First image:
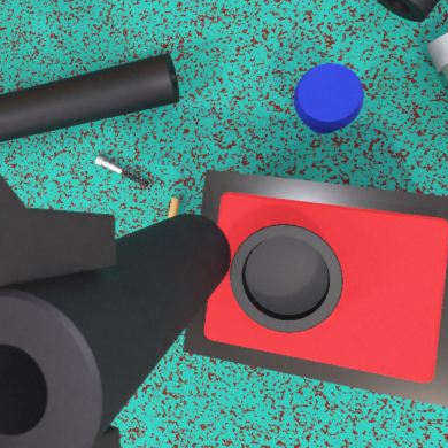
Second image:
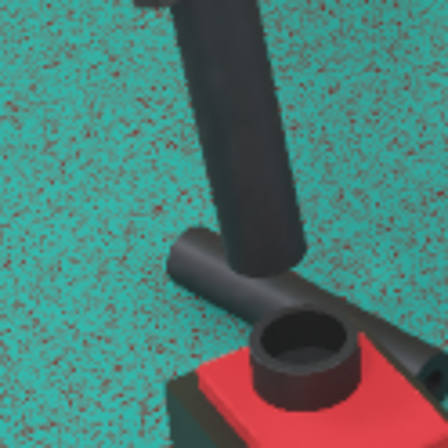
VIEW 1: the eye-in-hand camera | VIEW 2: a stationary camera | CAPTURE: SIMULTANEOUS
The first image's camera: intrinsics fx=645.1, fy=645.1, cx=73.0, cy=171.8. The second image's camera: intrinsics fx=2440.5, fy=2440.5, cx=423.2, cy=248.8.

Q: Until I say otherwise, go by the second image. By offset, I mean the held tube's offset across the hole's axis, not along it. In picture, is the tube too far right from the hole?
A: No

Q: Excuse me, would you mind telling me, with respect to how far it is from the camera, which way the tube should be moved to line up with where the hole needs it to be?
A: Nearer the camera

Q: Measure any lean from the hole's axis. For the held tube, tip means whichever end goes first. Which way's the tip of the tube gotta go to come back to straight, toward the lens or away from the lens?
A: Toward

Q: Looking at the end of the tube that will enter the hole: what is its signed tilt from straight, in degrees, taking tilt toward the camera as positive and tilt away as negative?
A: -2°

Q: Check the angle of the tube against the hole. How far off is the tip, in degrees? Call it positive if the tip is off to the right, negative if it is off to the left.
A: +5°

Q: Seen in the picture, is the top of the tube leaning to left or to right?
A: left

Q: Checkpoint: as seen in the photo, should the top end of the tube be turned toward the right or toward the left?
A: right
